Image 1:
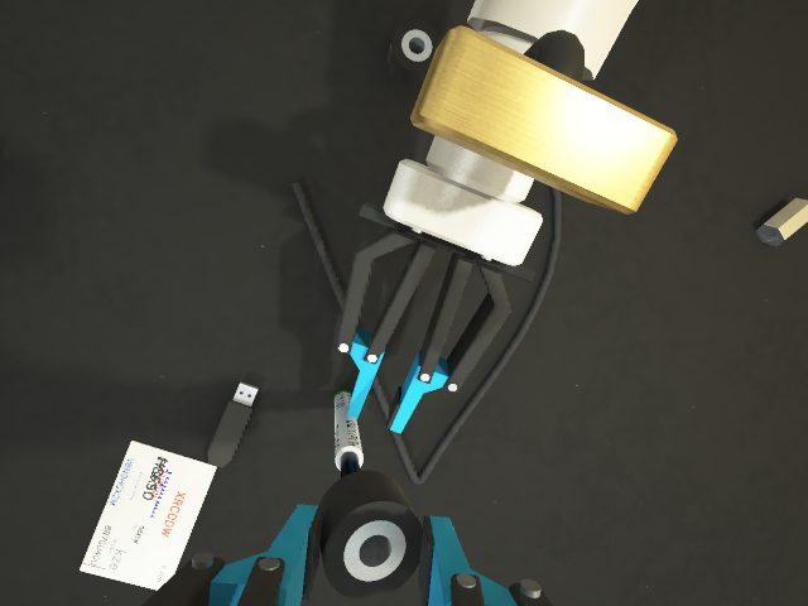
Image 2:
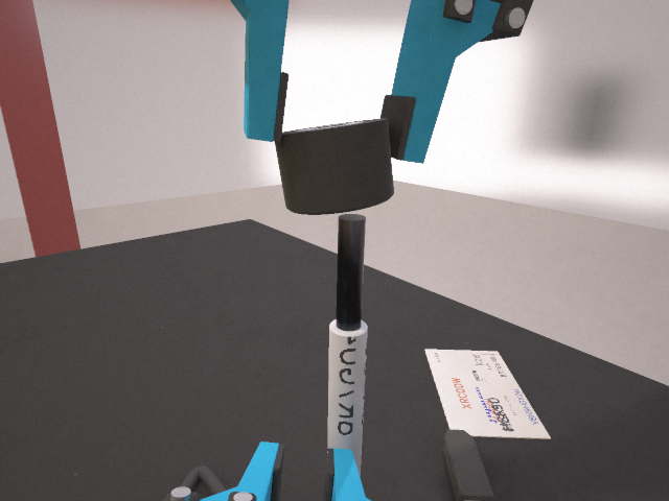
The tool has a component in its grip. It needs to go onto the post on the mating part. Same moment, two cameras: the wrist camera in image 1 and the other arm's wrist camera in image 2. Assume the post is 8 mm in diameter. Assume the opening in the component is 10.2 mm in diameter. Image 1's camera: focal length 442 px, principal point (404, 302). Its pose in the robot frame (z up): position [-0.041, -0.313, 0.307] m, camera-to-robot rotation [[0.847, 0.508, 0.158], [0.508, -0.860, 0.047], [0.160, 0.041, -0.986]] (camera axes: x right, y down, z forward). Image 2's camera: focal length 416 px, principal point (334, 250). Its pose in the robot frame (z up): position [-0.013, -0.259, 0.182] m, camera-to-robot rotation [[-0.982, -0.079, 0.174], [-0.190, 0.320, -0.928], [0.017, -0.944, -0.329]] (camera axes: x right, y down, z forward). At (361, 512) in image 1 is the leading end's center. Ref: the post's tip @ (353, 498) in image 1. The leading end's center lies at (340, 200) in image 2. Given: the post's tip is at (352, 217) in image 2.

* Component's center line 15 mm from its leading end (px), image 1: (371, 538)
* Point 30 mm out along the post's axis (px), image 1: (358, 548)
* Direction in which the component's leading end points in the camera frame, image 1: [-0.29, -0.10, 0.95]
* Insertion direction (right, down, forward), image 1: [-0.16, -0.04, 0.99]
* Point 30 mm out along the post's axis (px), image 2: (355, 107)
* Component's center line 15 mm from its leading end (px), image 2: (333, 148)
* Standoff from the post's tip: 4.3 mm
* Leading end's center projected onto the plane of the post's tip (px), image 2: (339, 215)
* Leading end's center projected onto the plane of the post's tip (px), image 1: (360, 506)
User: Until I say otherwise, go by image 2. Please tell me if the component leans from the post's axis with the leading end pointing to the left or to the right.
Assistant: Right
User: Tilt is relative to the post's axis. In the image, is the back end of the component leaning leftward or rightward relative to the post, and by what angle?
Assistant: Leftward, 9°
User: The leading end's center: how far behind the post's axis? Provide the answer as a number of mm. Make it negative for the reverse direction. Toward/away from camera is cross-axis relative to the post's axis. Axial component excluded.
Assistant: 1.9
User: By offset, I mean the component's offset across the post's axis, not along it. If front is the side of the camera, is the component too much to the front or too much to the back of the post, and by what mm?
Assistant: Too much to the back, 1.9 mm.
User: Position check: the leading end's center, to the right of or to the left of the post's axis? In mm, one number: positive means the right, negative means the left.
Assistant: -3.6
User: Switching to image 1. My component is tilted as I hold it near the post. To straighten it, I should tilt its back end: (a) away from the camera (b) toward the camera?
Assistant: b
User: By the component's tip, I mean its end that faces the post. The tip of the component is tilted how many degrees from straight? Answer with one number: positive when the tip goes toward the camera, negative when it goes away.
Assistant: +4°
